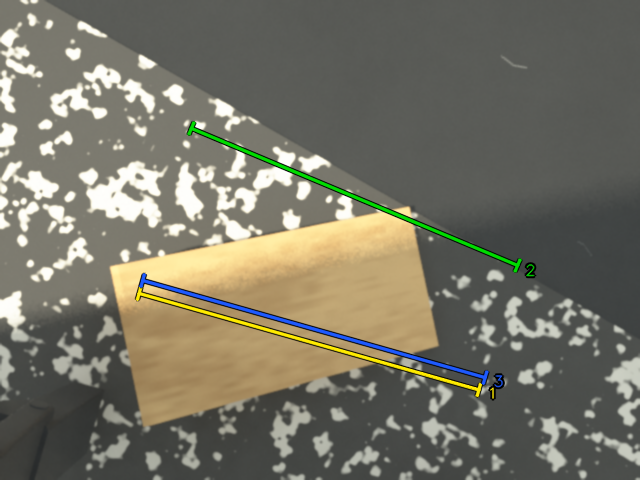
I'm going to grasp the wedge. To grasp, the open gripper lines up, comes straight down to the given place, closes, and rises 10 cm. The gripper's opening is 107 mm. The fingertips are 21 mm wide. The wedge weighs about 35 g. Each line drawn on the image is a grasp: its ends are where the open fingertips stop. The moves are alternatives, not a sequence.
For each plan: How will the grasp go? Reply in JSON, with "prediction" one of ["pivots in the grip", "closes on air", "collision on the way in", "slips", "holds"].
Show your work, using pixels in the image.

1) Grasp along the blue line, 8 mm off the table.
Open fingertips: (142, 280) and (485, 377)
Way in: a finger hits the wedge at (122, 284).
Answer: {"prediction": "collision on the way in"}

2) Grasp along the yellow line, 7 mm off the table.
Open fingertips: (139, 293) and (478, 389)
Way in: a finger hits the wedge at (121, 282).
Answer: {"prediction": "collision on the way in"}
